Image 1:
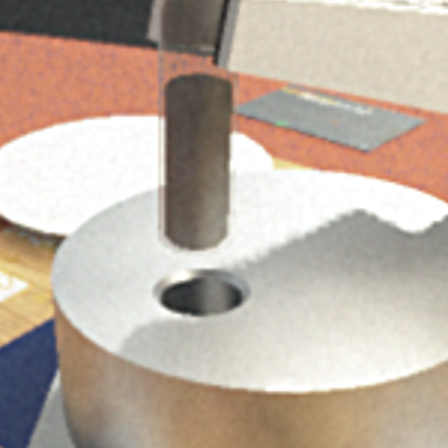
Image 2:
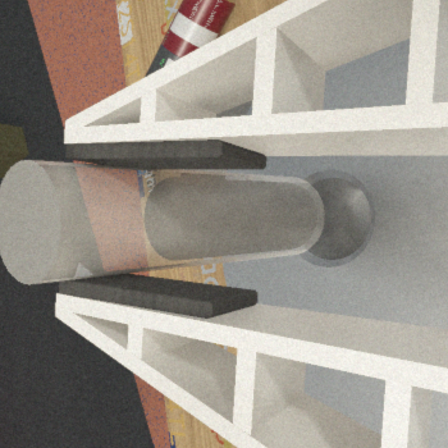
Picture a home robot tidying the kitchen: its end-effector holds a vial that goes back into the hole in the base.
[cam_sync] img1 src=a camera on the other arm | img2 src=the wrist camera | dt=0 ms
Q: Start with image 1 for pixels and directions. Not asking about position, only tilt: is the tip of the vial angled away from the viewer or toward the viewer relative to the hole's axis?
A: away
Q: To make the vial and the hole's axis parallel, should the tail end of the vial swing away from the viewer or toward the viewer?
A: away
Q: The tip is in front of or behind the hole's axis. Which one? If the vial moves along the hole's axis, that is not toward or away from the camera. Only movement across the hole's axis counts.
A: in front
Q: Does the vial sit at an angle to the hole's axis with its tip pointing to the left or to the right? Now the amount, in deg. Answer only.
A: 2° left
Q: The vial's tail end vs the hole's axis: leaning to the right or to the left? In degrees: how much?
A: 2° right
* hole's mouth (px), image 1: (201, 291)
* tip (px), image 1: (196, 239)
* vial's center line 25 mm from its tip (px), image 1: (197, 144)
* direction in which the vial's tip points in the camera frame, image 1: [-0.04, 0.88, 0.47]
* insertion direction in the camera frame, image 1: [-0.01, 0.90, 0.43]
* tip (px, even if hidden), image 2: (291, 216)
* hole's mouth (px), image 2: (326, 218)
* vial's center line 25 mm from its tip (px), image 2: (222, 217)
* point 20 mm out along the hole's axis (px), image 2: (282, 215)
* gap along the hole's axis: 15 mm
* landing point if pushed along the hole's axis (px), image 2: (322, 218)
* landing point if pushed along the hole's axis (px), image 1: (197, 292)
